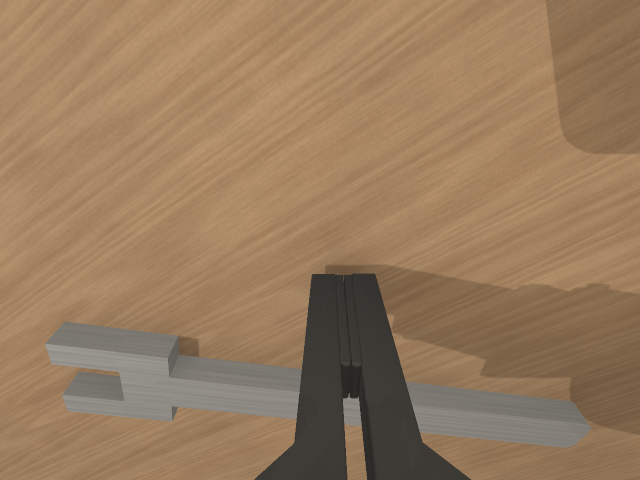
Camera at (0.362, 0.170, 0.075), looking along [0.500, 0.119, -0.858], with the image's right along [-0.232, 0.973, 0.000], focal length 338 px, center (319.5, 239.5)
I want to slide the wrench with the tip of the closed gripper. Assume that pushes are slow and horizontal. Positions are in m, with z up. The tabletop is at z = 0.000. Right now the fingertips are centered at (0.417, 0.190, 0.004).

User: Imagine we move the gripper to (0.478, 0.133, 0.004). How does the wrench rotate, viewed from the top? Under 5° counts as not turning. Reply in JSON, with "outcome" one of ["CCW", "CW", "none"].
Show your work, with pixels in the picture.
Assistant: The push goes from (342, 291) to (132, 397).
In the picture, it goes mostly left.
The center of mass is at (314, 396).
The push's line passes above the center of mass.
Pushing left, above the center of mass, turns it counterclockwise.
Answer: {"outcome": "CCW"}
